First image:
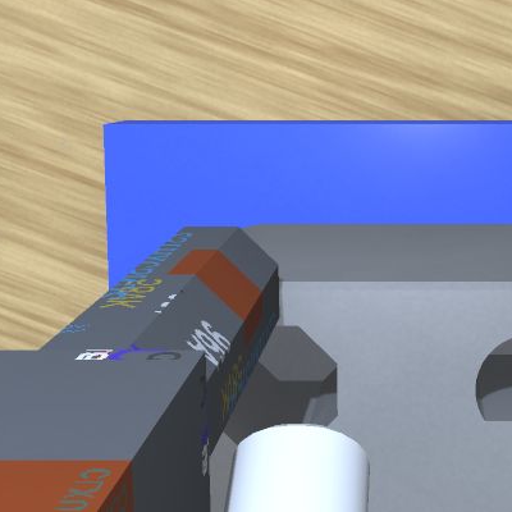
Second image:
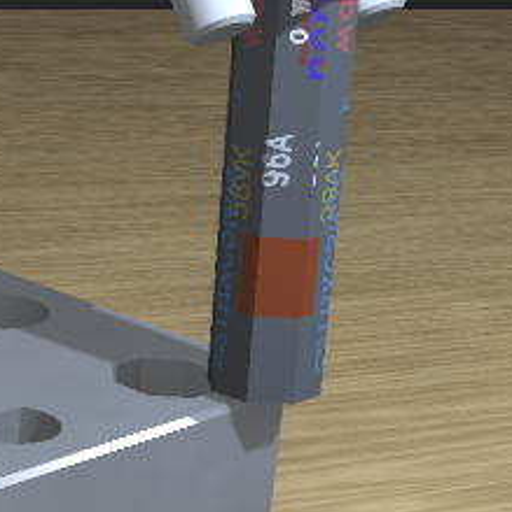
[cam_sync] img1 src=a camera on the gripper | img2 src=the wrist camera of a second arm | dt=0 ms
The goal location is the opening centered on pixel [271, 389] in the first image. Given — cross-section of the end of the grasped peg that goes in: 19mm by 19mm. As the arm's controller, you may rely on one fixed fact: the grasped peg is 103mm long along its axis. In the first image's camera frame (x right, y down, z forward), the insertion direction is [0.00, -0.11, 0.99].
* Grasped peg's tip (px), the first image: (213, 291)
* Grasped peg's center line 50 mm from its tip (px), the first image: (111, 420)
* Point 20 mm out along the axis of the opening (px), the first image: (249, 437)
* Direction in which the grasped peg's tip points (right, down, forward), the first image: [0.00, -0.15, 0.99]
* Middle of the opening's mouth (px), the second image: (167, 377)
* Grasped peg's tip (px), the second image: (263, 385)
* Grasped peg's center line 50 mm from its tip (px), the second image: (287, 100)
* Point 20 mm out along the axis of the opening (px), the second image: (177, 269)
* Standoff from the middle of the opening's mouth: 0.001 m
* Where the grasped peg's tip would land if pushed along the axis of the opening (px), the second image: (262, 393)
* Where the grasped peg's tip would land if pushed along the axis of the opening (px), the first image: (215, 289)
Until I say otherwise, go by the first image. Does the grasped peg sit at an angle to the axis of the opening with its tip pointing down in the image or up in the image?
Up
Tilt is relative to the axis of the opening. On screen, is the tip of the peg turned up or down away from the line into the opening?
up
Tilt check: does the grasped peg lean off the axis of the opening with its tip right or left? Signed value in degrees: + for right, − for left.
0
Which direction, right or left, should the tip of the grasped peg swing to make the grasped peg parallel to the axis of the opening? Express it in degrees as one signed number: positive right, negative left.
0
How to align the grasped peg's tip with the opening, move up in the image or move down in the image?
Down
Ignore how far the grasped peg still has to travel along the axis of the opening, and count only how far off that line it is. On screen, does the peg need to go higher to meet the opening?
No
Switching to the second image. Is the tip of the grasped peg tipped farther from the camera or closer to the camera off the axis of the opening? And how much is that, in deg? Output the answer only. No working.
Closer, 1 degree
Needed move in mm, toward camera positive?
-3 mm
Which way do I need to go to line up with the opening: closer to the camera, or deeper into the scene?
Deeper into the scene.
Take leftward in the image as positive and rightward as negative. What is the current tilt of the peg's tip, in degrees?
-2°
